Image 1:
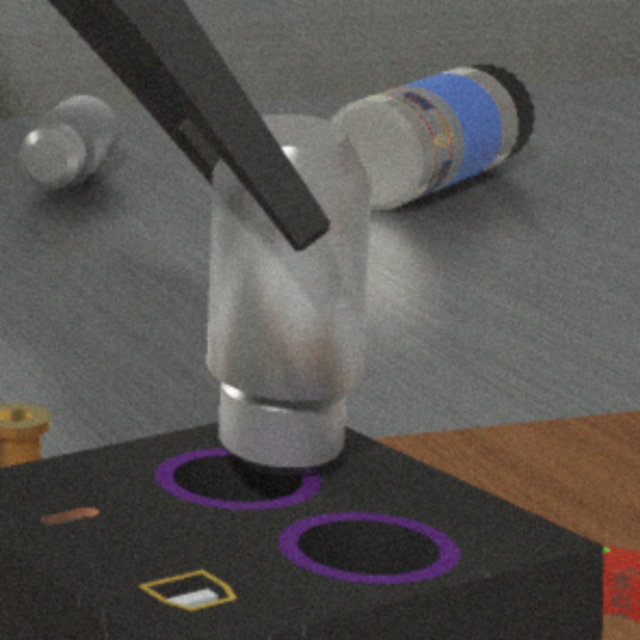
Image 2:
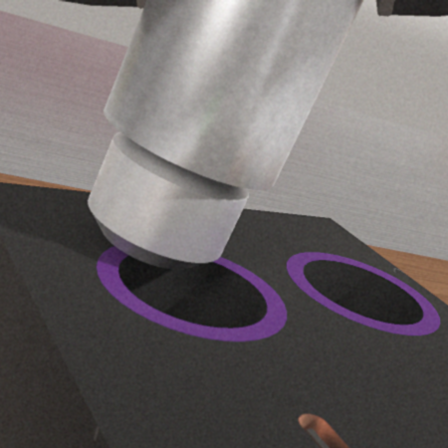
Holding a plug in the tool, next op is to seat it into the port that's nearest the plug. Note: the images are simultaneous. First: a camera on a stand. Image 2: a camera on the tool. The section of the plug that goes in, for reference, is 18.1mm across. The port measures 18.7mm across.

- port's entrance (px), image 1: (237, 478)
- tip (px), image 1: (280, 455)
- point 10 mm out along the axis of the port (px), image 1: (238, 410)
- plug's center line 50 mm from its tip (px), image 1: (293, 130)
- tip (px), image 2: (148, 243)
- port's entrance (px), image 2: (194, 286)
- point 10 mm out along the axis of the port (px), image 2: (218, 212)
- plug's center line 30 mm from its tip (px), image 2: (245, 22)
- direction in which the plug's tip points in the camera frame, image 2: [-0.42, 0.86, 0.30]
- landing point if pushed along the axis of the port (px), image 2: (146, 249)
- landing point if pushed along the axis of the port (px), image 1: (280, 461)
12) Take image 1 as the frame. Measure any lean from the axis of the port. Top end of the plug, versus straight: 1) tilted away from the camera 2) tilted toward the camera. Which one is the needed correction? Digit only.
1
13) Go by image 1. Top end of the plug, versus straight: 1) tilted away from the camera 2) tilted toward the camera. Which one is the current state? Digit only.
2
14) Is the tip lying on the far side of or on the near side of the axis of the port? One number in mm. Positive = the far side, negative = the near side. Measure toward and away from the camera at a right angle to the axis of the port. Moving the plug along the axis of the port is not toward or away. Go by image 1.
+7.6
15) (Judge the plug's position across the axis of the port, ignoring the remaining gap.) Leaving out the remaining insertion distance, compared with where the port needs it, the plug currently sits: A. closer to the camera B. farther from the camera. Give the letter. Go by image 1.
B
